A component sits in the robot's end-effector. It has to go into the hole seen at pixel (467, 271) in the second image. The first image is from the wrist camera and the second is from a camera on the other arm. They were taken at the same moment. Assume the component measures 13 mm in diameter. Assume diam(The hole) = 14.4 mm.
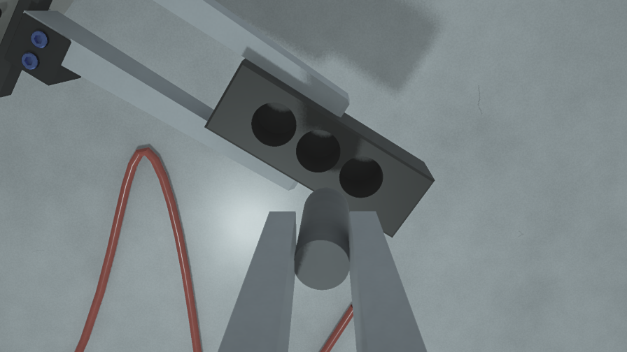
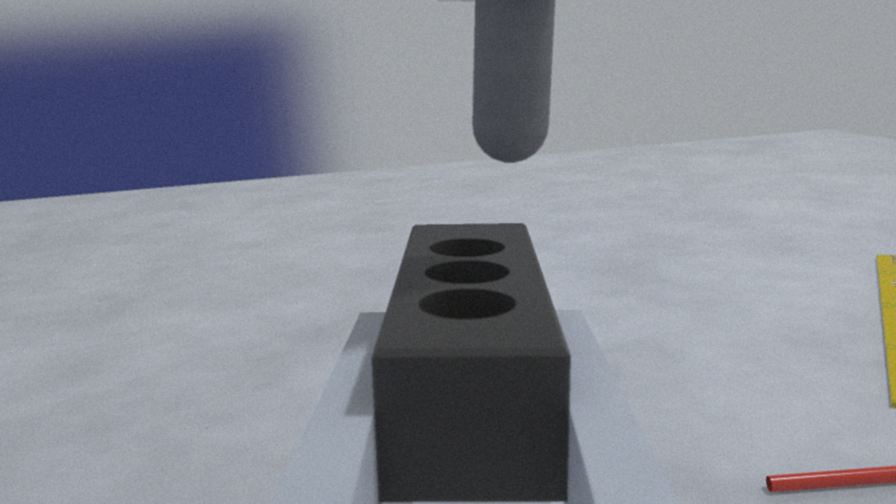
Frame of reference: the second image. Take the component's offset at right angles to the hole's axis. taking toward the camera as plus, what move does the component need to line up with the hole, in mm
+8.2 mm
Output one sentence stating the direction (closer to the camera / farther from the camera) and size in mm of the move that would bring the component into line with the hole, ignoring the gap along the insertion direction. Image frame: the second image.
Move it 8.2 mm closer to the camera.
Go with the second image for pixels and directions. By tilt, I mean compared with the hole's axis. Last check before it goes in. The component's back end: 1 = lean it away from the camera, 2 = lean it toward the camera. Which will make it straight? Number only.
1
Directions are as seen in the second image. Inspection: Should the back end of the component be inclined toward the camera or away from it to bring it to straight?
The back end should be inclined 2° away from the camera.
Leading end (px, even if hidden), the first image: (327, 201)
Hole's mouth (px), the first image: (318, 151)
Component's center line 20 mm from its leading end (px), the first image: (324, 230)
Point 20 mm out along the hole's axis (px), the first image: (317, 171)
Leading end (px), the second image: (509, 161)
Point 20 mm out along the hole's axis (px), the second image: (465, 152)
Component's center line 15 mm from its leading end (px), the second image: (512, 72)
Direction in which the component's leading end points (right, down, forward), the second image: [-0.01, 0.96, 0.28]
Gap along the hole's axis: 17.2 mm
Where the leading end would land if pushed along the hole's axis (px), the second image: (509, 258)
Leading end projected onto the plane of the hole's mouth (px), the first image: (326, 182)
